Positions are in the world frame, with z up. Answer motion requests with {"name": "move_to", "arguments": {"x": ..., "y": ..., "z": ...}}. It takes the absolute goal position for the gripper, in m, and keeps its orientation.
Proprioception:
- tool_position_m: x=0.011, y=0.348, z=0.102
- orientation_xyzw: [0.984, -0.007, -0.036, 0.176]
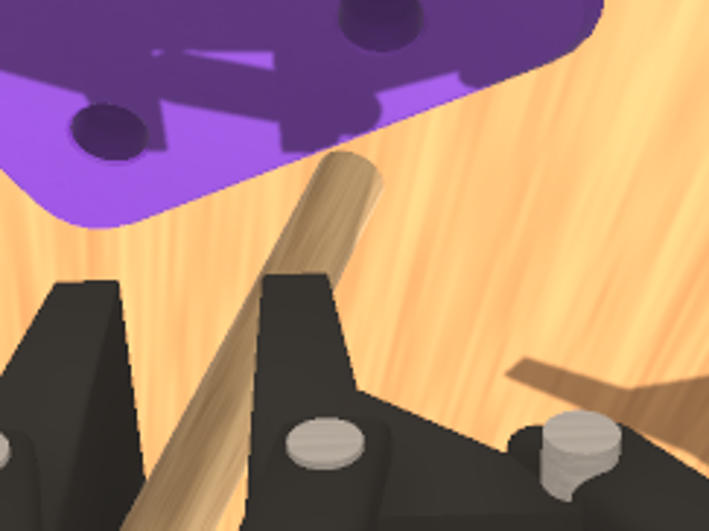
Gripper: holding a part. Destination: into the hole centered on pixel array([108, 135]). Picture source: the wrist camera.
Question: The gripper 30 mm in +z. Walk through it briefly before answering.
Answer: Now at x=0.011, y=0.348, z=0.102
Move by x=0.000, y=0.000, z=0.030
x: 0.011 + 0.000 = 0.011
y: 0.348 + 0.000 = 0.348
z: 0.102 + 0.030 = 0.132
=> {"name": "move_to", "arguments": {"x": 0.011, "y": 0.348, "z": 0.132}}
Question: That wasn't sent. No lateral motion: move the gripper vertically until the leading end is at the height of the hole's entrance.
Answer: {"name": "move_to", "arguments": {"x": 0.011, "y": 0.348, "z": 0.094}}
